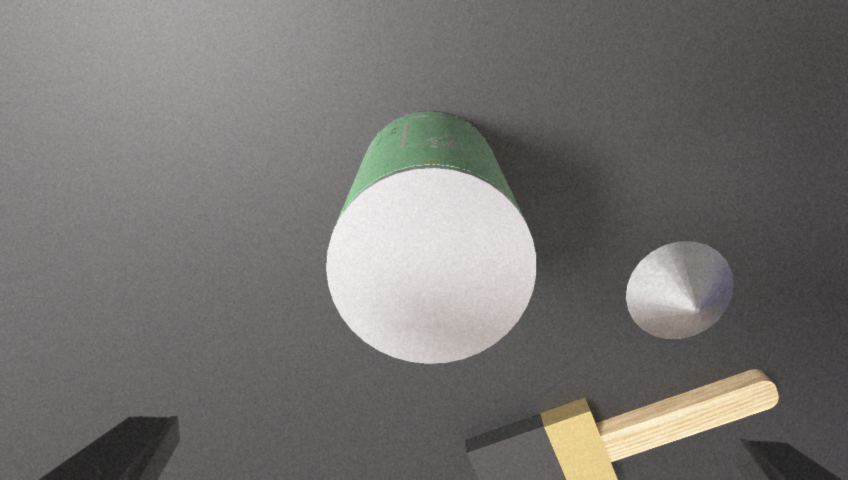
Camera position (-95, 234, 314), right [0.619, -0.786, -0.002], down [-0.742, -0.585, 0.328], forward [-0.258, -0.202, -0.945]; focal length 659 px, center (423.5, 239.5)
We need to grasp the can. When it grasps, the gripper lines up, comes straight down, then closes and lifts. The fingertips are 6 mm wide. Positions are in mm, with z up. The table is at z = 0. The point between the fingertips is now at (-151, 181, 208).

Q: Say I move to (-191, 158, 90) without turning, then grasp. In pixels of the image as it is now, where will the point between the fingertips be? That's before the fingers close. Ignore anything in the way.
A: (425, 350)

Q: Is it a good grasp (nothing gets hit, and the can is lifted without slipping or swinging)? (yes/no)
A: no

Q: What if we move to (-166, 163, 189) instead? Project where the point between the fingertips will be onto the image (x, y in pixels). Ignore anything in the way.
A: (474, 471)

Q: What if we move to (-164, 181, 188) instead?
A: (419, 420)

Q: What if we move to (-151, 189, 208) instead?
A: (424, 415)

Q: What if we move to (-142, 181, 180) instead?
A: (477, 337)

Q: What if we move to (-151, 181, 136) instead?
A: (446, 287)
